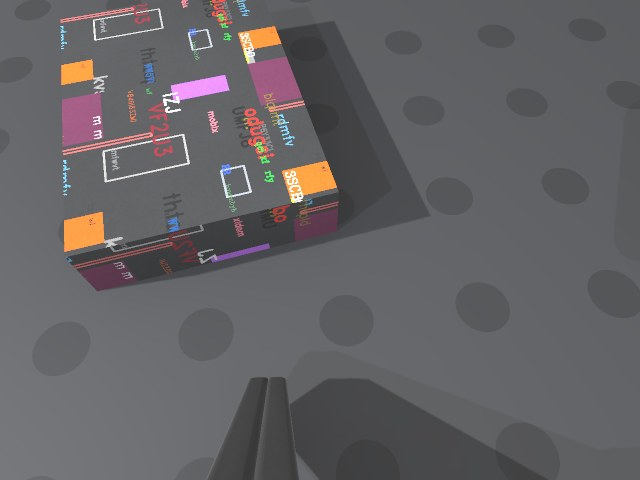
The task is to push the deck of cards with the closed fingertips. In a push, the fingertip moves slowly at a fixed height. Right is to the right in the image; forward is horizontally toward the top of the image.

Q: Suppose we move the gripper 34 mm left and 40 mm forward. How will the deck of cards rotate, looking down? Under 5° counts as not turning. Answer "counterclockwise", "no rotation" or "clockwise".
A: clockwise
